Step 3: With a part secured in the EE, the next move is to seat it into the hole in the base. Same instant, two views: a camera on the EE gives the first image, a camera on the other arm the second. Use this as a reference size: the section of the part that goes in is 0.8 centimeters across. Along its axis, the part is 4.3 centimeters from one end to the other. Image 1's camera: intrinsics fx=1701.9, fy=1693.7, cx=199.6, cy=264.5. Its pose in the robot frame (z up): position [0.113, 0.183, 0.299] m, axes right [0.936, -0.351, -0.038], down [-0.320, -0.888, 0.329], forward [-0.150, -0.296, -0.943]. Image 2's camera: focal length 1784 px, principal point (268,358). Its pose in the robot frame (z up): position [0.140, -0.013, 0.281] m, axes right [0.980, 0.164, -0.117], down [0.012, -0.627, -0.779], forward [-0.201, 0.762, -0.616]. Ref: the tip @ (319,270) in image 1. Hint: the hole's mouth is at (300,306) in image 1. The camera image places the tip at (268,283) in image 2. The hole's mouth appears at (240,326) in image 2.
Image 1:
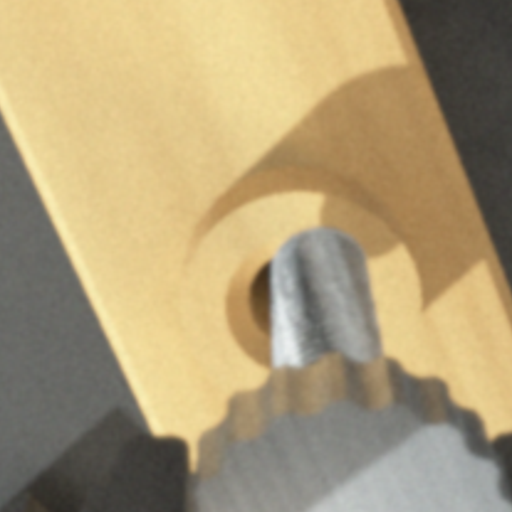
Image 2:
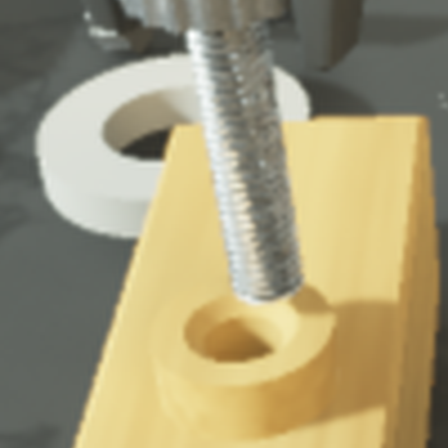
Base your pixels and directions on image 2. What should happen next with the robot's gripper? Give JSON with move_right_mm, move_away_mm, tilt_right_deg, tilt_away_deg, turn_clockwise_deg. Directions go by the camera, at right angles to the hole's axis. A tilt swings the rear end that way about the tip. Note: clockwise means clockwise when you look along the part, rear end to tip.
{"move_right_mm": -3.7, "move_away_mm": -2.7, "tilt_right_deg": 1, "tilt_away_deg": 2, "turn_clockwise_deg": 0}
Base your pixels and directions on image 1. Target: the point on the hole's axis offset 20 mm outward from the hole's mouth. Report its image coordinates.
(305,404)
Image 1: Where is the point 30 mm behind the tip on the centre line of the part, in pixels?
(338,443)
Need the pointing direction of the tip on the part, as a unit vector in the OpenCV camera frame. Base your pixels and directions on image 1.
[0.02, -0.37, 0.93]
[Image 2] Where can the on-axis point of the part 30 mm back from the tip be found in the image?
(229,42)
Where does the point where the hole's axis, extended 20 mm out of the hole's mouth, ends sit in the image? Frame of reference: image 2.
(215,169)
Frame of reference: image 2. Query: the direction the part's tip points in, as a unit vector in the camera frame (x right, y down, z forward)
[0.13, 0.75, 0.65]
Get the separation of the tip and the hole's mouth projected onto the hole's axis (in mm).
3.1 mm
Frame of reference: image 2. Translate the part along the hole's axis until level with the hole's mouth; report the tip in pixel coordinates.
(272,306)
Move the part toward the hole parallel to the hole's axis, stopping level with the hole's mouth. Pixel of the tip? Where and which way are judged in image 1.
(318,257)
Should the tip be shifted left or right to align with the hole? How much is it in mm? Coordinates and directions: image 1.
left, 1.7 mm
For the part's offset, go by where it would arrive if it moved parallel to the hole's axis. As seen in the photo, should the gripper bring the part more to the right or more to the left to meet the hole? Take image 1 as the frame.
It should bring it more to the left.
